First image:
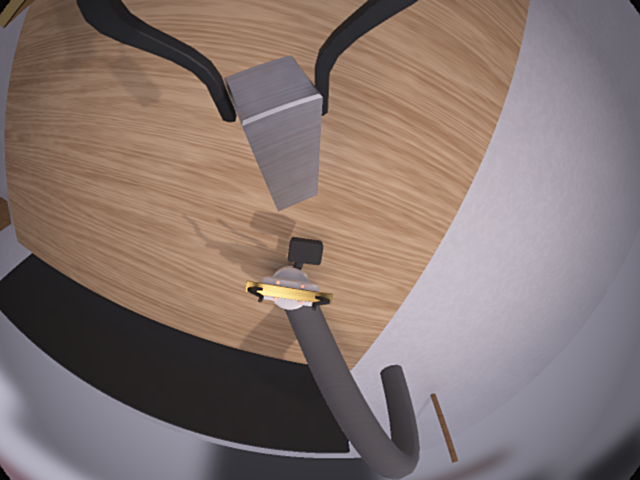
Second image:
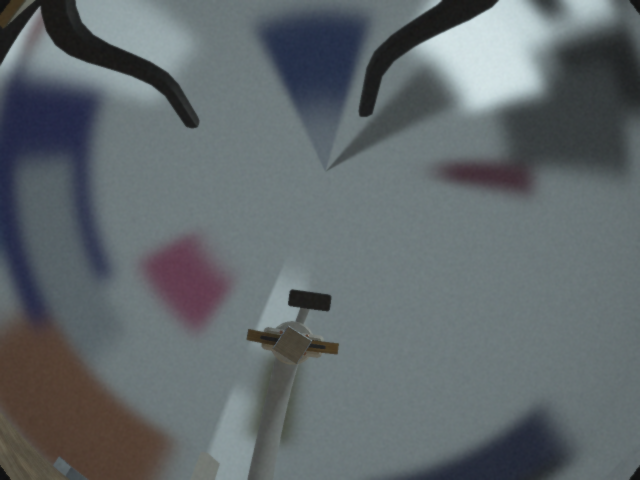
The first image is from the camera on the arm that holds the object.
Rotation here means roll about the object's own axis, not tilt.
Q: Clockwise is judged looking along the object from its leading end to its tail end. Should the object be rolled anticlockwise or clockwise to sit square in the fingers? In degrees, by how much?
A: Anticlockwise, 24°

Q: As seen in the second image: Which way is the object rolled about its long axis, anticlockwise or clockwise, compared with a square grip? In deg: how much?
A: Clockwise, 24°

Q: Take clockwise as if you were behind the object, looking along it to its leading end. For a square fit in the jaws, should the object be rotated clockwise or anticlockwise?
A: Clockwise

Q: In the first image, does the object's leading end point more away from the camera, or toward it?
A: Away

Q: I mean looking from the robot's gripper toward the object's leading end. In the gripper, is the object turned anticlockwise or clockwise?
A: Anticlockwise
